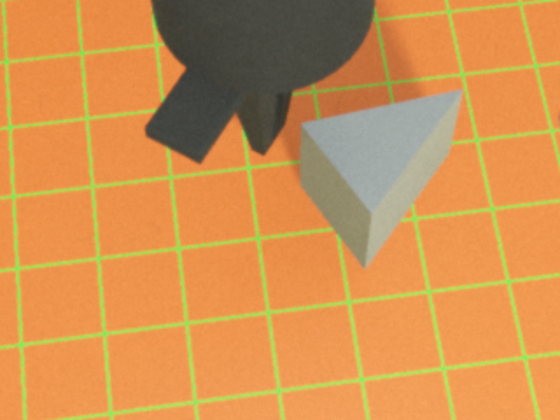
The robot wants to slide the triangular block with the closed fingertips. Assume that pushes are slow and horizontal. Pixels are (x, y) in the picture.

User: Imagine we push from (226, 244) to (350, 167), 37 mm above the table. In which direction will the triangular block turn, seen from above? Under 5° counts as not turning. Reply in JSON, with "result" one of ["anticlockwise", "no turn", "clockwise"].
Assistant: {"result": "no turn"}
